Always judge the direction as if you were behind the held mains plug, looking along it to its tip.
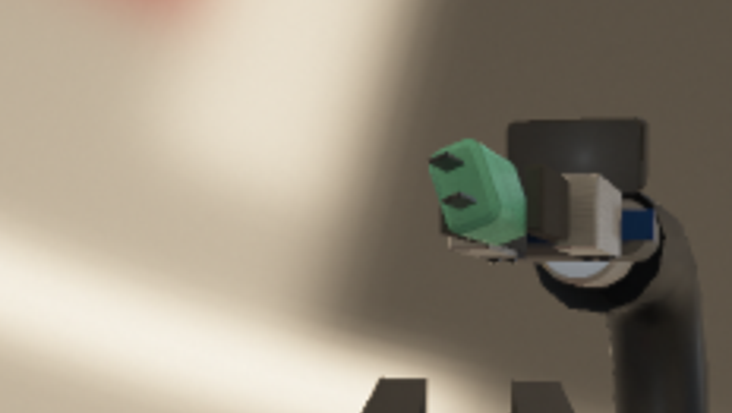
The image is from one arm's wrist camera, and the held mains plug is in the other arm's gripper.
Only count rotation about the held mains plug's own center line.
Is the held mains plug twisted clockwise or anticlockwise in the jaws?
Clockwise
